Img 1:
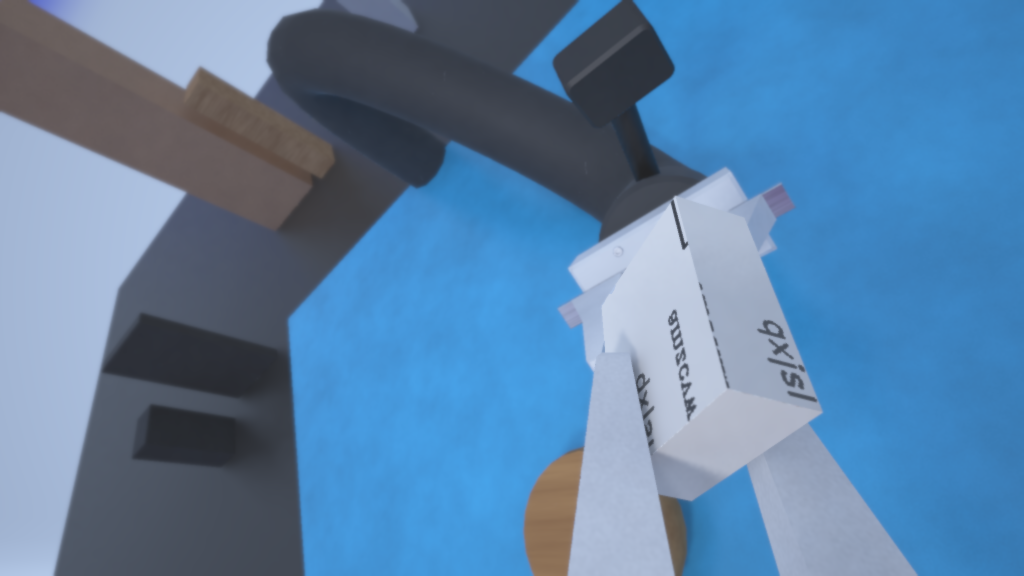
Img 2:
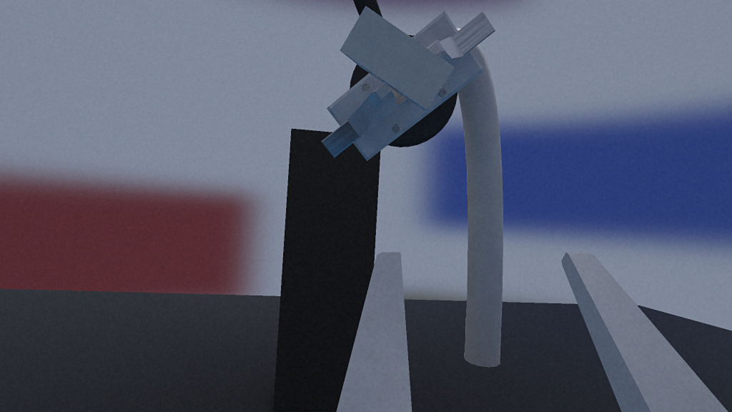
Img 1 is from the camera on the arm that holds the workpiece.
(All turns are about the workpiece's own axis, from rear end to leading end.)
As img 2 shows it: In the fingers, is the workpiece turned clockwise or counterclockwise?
counterclockwise

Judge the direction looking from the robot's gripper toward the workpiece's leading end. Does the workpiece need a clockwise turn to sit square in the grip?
no

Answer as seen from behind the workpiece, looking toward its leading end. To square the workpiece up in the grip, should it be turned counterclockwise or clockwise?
counterclockwise

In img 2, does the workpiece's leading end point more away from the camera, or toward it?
toward

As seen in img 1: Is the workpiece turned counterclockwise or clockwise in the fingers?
clockwise
